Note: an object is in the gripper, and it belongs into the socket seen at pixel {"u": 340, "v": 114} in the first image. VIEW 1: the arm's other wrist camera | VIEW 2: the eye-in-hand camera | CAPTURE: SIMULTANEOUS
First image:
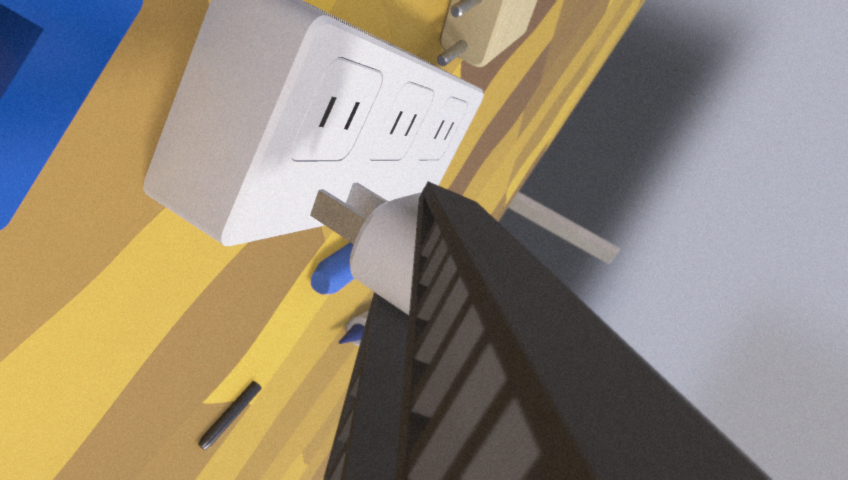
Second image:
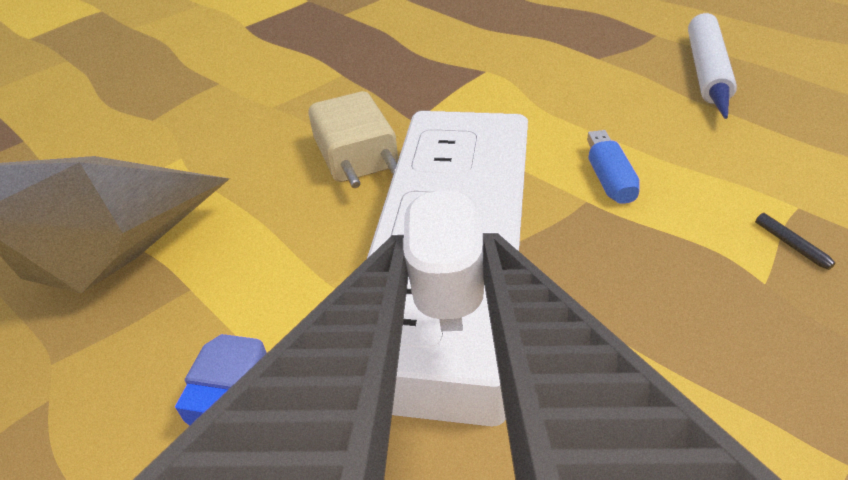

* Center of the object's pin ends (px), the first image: [333, 197]
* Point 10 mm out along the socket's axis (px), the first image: [375, 134]
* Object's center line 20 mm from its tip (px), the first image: [404, 242]
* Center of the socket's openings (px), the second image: [408, 306]
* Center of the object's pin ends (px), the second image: [451, 310]
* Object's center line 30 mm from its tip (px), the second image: [444, 246]
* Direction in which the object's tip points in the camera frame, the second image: [0.10, 0.64, 0.76]
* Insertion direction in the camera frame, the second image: [0.06, 0.73, 0.68]
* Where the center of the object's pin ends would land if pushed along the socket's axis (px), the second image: [452, 334]
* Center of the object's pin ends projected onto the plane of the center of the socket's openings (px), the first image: [293, 173]
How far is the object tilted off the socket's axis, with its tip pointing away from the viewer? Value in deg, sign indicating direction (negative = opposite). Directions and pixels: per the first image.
7
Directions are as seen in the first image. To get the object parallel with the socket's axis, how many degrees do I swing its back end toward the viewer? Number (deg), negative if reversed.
-7
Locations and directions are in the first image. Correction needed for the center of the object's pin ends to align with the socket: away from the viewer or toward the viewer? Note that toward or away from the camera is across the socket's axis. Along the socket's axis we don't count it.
Away
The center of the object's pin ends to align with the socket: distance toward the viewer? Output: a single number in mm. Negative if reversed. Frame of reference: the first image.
-6
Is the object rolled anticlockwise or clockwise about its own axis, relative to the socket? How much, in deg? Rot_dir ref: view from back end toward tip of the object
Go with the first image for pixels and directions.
Anticlockwise, 9°
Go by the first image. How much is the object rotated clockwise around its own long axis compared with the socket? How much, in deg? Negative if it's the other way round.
-9
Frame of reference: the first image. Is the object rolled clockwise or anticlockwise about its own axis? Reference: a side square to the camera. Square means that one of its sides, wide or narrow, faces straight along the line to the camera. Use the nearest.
Anticlockwise
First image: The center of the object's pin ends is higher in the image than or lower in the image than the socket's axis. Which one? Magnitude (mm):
Lower, 17 mm
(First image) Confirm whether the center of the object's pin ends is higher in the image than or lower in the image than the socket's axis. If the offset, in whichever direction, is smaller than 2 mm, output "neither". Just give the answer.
Lower
